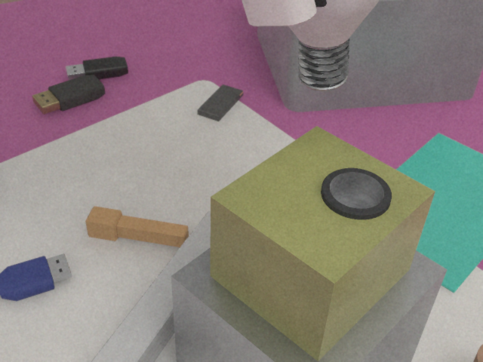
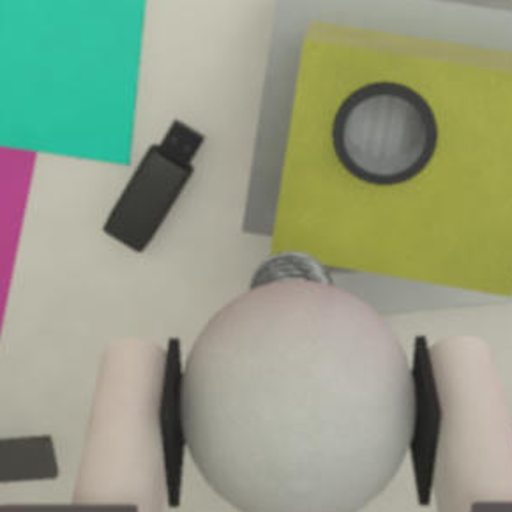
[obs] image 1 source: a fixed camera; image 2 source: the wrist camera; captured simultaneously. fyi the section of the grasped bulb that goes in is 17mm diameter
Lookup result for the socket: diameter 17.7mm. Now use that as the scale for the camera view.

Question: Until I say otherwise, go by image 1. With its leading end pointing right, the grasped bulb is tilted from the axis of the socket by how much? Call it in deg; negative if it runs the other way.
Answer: 6

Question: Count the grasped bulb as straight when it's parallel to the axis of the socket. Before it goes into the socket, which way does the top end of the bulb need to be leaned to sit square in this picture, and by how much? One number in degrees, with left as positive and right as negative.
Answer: -6°

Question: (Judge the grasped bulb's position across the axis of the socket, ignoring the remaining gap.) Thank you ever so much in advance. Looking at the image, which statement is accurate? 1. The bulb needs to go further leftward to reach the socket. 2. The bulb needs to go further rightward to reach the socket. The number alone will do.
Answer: 2

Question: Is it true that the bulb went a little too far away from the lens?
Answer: Yes

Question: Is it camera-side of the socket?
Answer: No.

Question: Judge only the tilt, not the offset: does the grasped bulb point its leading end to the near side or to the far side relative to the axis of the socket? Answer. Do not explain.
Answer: far side

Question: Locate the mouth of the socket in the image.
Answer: (356, 189)

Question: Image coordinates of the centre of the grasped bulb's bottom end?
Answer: (323, 77)

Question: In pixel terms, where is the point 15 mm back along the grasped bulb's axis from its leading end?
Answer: (323, 38)

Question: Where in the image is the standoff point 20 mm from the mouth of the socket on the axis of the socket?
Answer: (367, 141)

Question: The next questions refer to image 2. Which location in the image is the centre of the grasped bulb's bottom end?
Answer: (291, 287)

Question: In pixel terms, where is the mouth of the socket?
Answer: (384, 135)

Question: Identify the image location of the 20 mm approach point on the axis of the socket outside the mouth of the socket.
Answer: (387, 158)

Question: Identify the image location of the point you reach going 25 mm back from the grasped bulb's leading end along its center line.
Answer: (294, 353)

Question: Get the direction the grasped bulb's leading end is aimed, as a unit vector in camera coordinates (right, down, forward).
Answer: [0.00, -0.29, 0.96]

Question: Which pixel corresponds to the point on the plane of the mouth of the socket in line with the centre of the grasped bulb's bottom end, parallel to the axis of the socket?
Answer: (298, 247)

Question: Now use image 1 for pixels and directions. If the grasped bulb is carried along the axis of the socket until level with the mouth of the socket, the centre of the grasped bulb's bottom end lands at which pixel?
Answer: (315, 132)
